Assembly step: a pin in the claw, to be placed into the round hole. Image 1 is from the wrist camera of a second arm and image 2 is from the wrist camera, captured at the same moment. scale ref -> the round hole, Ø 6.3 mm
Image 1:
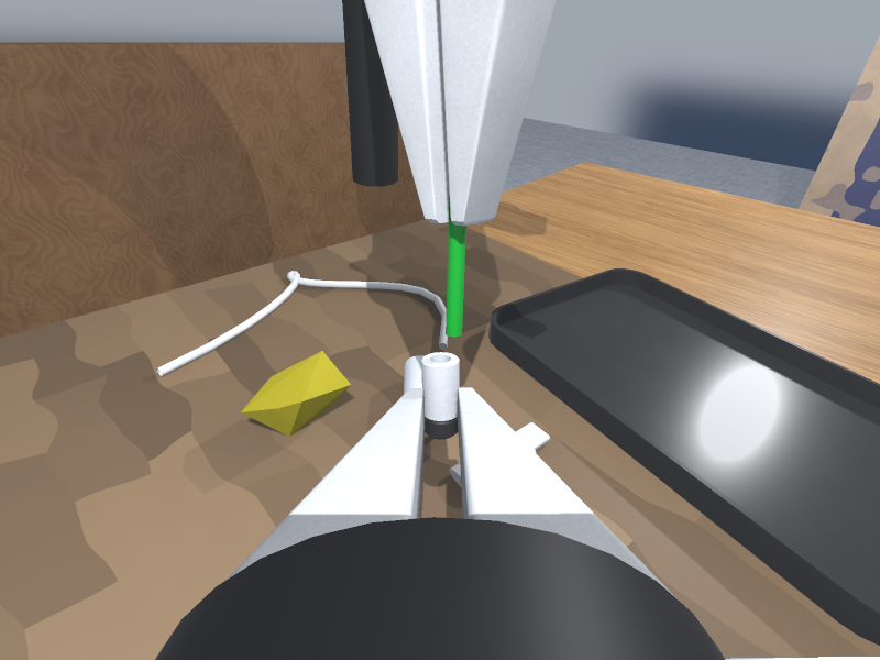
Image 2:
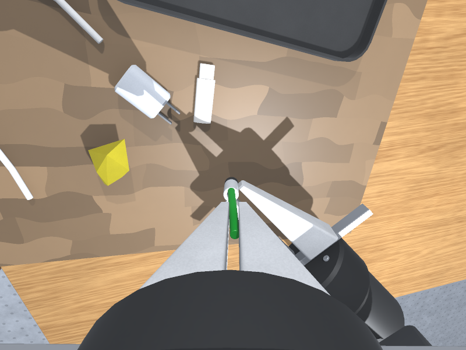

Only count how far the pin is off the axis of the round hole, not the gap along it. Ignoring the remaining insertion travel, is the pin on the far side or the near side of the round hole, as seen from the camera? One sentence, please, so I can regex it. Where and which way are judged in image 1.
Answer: It is on the far side.
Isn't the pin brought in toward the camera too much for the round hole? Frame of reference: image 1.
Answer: No
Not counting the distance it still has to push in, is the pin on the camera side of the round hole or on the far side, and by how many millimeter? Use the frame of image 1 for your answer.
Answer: On the far side, 3.8 mm.
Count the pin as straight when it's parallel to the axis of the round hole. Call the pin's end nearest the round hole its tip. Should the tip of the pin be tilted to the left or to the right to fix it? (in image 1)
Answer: The tip should be tilted to the right.
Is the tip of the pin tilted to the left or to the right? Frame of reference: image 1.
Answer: The tip is tilted to the left.
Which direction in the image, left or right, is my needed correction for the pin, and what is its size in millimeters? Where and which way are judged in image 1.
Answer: Left, 4.2 mm
